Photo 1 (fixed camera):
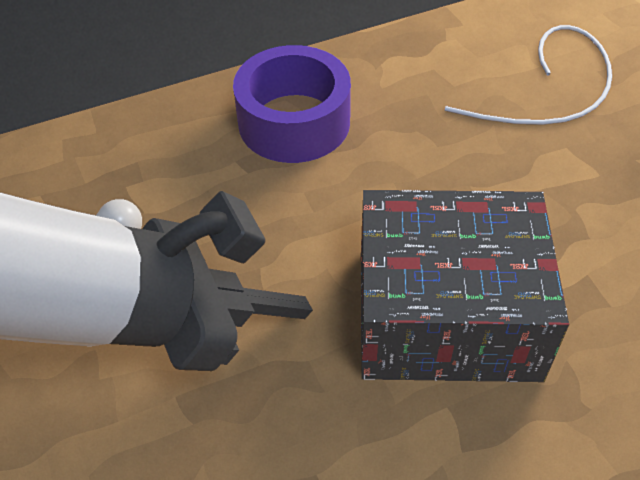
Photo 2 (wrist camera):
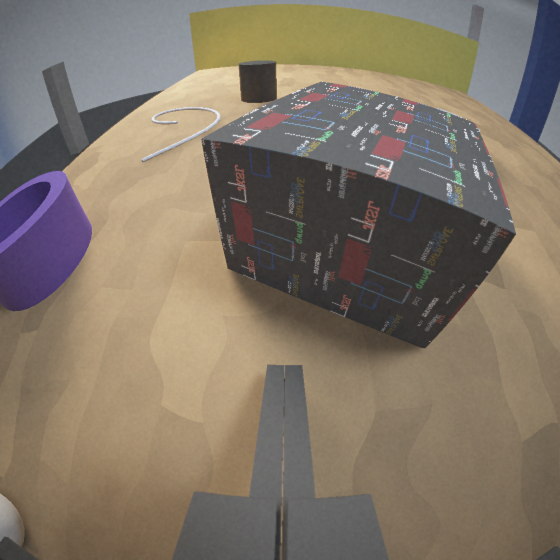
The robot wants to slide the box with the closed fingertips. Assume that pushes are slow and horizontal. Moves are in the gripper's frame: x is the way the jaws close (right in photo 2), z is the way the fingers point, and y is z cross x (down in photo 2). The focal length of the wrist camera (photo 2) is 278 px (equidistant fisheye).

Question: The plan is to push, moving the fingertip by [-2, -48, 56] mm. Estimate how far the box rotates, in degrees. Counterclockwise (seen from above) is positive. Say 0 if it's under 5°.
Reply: -14

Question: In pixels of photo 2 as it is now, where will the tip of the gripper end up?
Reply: [282, 246]

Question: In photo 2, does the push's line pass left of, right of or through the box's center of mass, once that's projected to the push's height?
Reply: Left of it

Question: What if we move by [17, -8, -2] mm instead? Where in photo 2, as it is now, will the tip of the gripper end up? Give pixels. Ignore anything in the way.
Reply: [327, 360]
